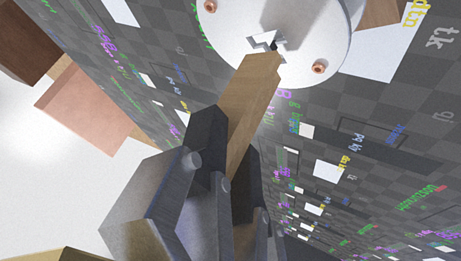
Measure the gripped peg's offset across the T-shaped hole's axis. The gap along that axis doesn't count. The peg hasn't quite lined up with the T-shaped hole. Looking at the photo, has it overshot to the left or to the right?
It has overshot to the right.

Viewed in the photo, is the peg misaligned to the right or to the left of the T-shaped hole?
Right

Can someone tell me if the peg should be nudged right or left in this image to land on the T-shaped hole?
It should be nudged left.

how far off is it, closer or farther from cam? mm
farther, 2.3 mm

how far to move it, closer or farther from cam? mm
closer, 2.3 mm

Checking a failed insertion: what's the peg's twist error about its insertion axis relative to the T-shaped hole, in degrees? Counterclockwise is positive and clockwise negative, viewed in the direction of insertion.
-4°

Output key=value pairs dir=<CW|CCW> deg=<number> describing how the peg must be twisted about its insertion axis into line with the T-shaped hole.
dir=CCW deg=4

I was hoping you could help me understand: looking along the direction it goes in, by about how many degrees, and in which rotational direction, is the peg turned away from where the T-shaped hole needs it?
4° clockwise
